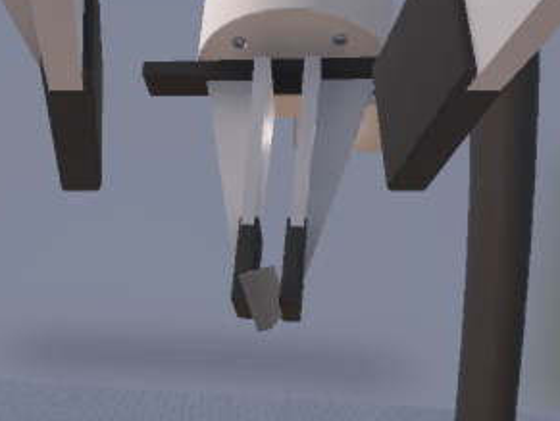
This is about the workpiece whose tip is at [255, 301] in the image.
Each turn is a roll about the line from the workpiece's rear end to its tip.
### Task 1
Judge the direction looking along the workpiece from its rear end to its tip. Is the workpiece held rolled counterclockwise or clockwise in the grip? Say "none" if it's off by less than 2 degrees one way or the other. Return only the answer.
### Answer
clockwise

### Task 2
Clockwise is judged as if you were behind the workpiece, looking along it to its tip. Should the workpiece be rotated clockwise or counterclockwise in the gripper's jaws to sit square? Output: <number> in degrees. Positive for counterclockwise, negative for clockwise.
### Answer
+22

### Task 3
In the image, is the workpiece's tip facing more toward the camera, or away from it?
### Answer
toward

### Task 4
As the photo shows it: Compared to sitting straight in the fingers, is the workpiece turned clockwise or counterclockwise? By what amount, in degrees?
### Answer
counterclockwise, 22 degrees
